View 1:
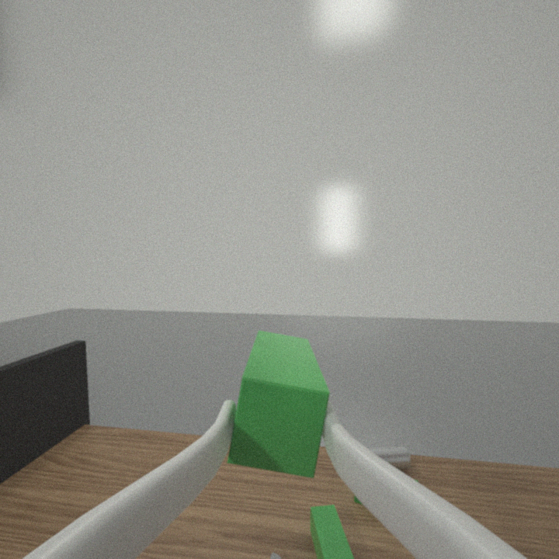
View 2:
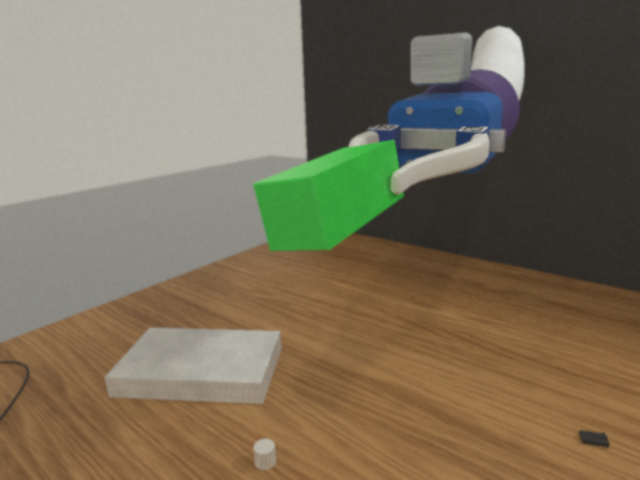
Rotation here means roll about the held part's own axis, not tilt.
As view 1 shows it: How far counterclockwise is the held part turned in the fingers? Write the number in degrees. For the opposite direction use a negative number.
-10.1
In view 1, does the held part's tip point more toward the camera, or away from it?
away
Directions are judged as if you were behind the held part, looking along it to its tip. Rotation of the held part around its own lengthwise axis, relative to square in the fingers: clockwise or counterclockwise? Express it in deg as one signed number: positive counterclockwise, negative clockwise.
-10.1
